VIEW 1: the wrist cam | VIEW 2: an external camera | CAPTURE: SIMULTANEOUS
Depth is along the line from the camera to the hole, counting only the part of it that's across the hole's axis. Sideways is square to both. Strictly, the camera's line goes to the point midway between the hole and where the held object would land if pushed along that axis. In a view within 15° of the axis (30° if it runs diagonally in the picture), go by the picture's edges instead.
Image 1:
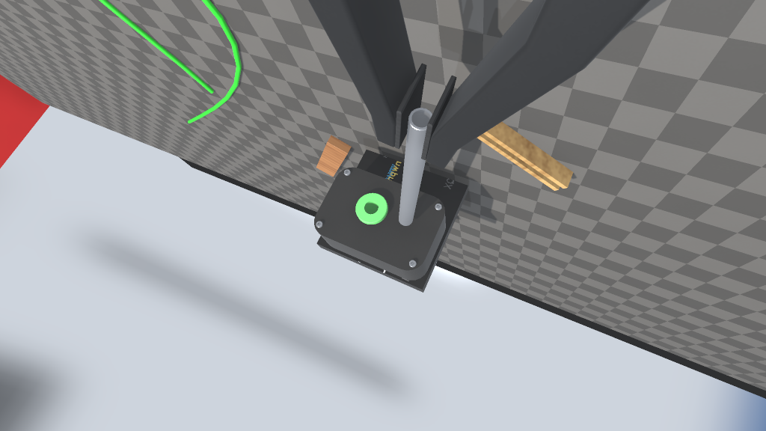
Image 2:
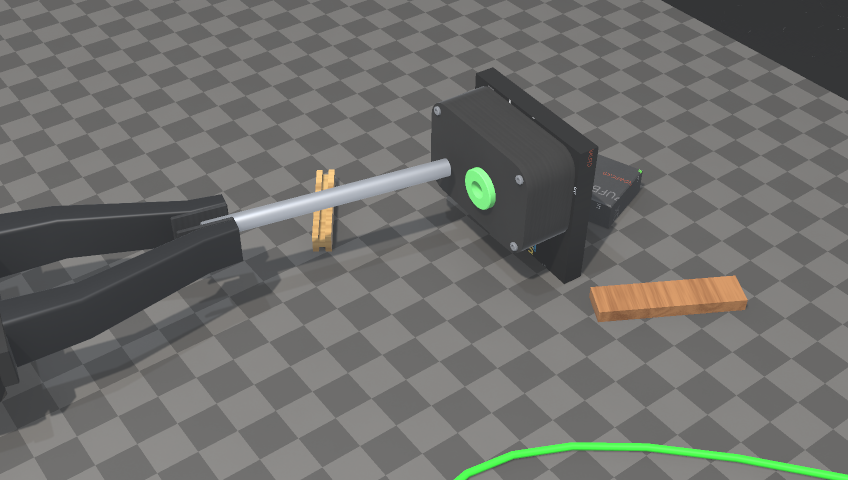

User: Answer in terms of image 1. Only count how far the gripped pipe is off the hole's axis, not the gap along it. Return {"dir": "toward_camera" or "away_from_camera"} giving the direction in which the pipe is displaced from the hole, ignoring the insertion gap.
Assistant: {"dir": "toward_camera"}
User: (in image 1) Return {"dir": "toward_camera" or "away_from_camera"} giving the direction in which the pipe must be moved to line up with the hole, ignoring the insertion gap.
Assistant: {"dir": "away_from_camera"}
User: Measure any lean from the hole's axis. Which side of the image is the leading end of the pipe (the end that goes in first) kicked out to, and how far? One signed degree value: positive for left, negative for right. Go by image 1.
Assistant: 6°
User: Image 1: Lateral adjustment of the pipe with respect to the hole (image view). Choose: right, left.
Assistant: Left
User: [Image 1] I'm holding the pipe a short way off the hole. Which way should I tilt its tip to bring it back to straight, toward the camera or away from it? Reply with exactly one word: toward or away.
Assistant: toward
